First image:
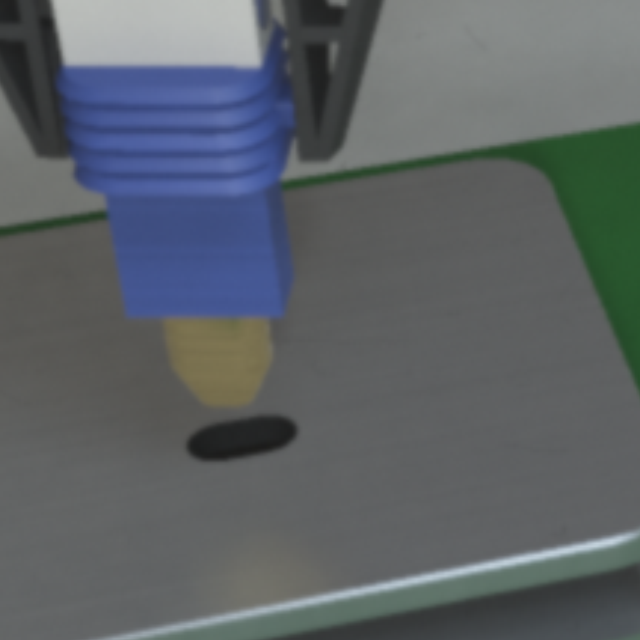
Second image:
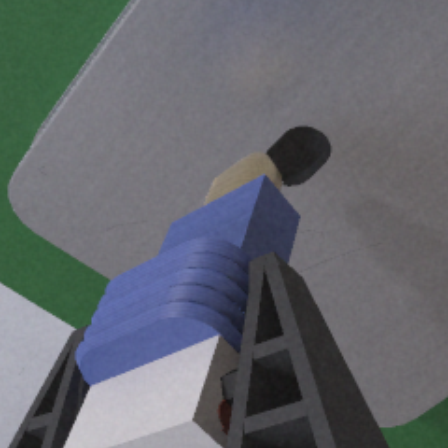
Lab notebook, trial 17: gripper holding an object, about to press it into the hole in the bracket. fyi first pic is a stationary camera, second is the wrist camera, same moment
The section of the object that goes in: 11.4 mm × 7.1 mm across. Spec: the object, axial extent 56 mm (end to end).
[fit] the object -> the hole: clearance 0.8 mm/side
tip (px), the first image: [227, 396]
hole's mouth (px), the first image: [242, 438]
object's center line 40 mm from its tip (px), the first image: [176, 81]
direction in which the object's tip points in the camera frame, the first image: [-0.03, 0.78, 0.62]
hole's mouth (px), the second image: [296, 156]
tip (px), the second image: [253, 165]
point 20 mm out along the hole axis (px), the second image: [284, 235]
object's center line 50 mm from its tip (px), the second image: [162, 425]
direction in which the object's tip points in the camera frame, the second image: [0.19, -0.52, 0.83]
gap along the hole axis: 10 mm
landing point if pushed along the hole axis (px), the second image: [261, 128]
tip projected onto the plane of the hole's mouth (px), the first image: [243, 473]

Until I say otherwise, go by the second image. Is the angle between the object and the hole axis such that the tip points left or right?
right

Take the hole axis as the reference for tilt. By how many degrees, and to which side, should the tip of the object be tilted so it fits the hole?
4° to the left

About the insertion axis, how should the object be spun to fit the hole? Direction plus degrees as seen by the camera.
CCW 16°

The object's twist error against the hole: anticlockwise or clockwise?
The twist error is clockwise.

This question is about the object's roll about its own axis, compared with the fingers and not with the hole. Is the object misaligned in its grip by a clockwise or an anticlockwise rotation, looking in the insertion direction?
Anticlockwise

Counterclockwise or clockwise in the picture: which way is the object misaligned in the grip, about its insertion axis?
counterclockwise

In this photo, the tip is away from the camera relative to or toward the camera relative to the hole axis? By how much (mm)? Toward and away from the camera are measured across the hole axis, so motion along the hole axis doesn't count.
toward, 4 mm

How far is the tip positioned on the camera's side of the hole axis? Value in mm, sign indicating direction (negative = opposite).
+4

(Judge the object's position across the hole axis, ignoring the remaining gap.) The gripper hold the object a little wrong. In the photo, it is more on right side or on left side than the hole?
Left side

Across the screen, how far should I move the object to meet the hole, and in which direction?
6 mm to the right

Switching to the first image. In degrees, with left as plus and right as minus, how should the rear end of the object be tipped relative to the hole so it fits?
+2°

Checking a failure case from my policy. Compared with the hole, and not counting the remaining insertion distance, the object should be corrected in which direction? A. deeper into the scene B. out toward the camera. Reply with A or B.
A

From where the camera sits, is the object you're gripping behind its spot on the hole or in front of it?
In front
